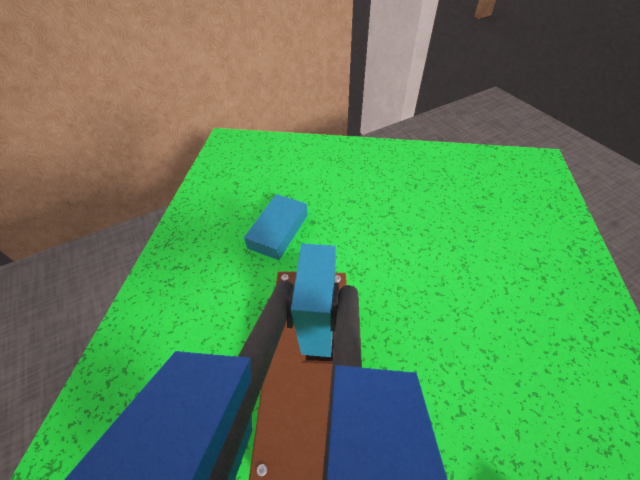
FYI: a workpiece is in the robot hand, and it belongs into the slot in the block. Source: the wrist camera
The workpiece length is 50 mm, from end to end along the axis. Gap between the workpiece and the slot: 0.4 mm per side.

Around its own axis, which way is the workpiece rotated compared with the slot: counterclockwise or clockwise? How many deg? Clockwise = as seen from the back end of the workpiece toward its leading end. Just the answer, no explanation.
3.2° clockwise
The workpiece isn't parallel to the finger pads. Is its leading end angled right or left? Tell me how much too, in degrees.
0.0°
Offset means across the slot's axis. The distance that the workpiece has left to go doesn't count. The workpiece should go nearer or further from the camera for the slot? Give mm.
Further, 5.6 mm.
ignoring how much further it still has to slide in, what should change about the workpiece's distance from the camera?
make it farther
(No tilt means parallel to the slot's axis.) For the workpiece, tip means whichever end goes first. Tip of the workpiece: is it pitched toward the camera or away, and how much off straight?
Away, 2.3°
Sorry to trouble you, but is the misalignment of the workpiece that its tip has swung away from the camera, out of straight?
Yes
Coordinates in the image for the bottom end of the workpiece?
[319, 326]
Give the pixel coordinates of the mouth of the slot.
[320, 332]
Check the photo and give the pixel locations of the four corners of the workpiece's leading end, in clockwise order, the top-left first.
[308, 299], [335, 301], [330, 357], [301, 354]
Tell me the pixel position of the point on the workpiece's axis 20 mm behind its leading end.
[317, 309]
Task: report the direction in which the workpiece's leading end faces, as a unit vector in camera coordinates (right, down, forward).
[0.03, 0.58, 0.81]
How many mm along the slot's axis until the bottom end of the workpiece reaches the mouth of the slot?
20.8 mm
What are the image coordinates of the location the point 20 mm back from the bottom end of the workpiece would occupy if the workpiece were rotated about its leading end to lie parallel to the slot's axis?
[317, 307]
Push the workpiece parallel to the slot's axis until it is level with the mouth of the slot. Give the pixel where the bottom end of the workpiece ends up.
[320, 342]
